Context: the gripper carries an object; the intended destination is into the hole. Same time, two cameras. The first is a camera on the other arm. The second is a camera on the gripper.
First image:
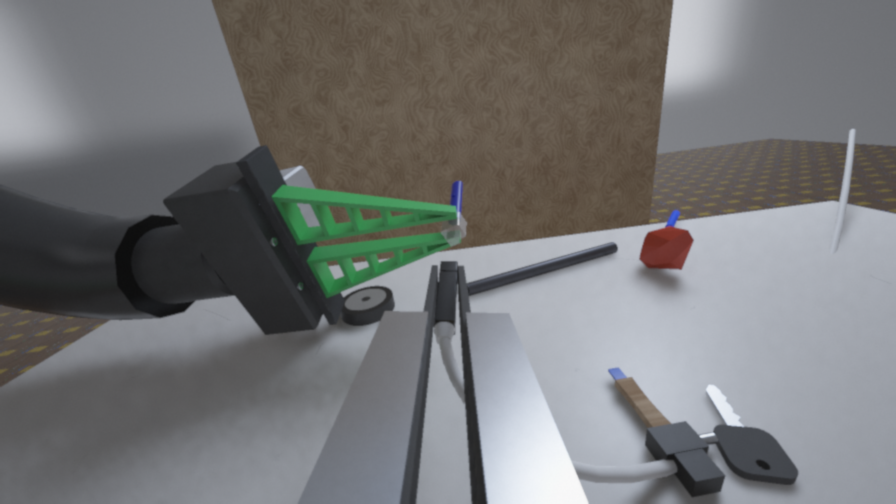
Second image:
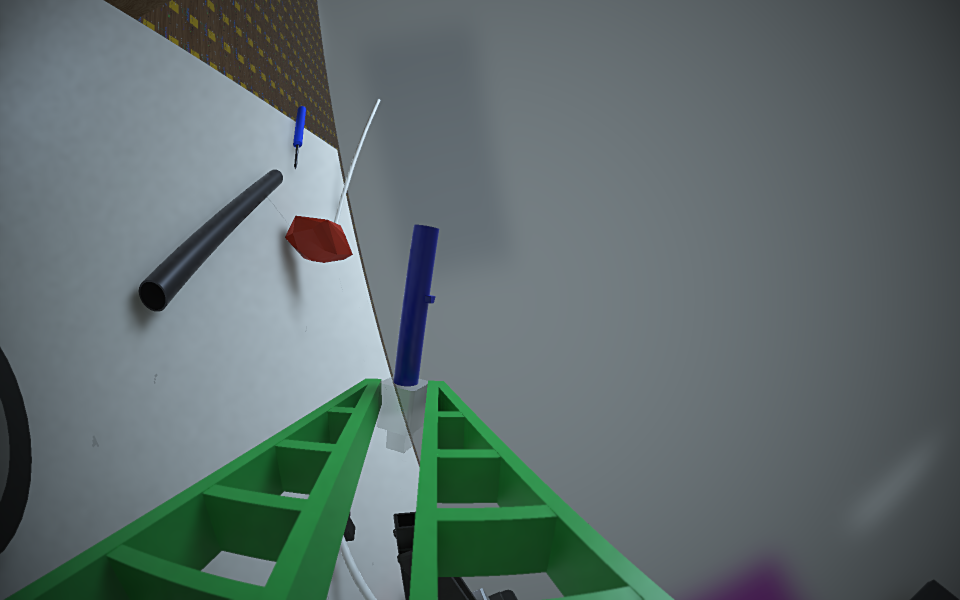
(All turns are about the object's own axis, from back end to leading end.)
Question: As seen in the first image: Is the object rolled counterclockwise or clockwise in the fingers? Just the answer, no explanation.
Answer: Counterclockwise
